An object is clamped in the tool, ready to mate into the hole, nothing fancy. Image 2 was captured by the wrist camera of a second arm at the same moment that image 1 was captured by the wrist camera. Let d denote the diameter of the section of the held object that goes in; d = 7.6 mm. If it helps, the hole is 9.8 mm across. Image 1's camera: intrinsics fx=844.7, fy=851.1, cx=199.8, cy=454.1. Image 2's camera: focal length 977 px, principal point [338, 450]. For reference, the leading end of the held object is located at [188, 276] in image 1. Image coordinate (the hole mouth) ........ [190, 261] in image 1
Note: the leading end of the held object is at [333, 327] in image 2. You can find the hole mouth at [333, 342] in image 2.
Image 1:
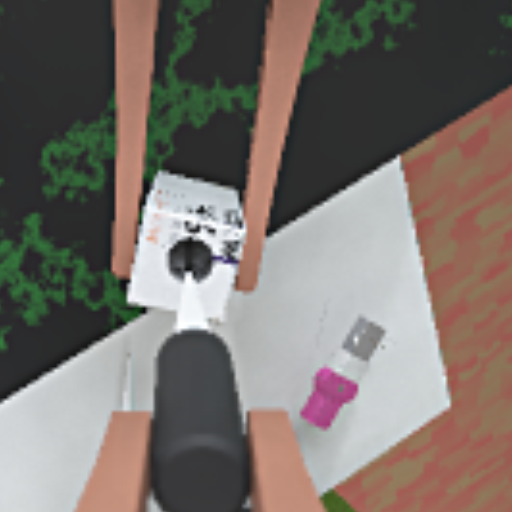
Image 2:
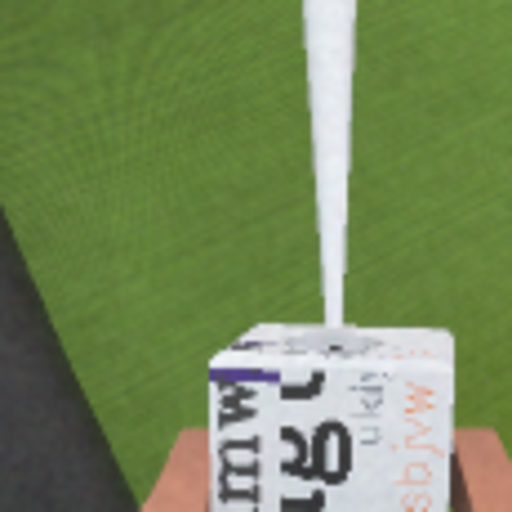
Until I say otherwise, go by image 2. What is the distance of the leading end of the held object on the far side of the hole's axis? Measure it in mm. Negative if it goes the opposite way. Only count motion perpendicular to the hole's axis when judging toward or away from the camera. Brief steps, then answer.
Image 2: tip at [333, 327], hole at [333, 342]
Image 1: tip at [188, 276], hole at [190, 261]
Let g be the gap along the axis, d the offset away from image 2's camera, and s the offset to the right in image 2
s ≈ 0.1 mm
In image 2 it looks 1.4 mm out along the axis: 0.99 g + 0.15 d = 1.4
In image 1 it looks 3.0 mm out along the axis: 0.21 g + 0.97 d - 0.07 s = 3.0
Solving: g = 1.0 mm, d = 2.9 mm
Answer: +2.9

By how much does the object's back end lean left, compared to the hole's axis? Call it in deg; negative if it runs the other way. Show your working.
Tip at [333, 327]
20 mm back along its center line: [330, 111]
If it were straight, that would be at [336, 110]
The difference has a component of 6.2 px left
At about 10.76 px/mm, that's 6.2 / 10.76 = 0.6 mm
Its back end leans asin(0.6 / 20) = 2° that way, so its tip points right
Answer: +2

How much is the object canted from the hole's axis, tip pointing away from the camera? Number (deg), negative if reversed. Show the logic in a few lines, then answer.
If it were straight, the object would be seen about 82° from end-on
It's seen about 83° from end-on
Its back end leans 83 - 82 = 1° farther from the camera, so its tip points closer to the camera
Answer: -1

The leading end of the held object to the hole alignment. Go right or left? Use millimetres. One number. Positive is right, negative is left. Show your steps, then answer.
Tip at [333, 327], hole at [333, 342]
Gap along the axis ≈ 1.0 mm
Pushed straight in, it lands at [333, 337]
Its miss has a component of 0.7 px right
Scale that way ≈ 10.31 px/mm
Offset = 0.7 / 10.31 = 0.1 mm
Answer: -0.1

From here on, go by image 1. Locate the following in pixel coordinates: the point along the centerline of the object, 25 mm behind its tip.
[190, 309]

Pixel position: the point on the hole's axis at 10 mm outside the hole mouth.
[189, 272]

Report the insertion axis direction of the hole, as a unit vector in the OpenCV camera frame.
[0.00, -0.42, 0.91]

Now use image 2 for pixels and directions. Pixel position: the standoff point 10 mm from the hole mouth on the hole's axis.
[334, 234]

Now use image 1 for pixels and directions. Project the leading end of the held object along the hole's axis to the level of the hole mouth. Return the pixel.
[188, 274]

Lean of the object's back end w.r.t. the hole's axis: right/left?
right
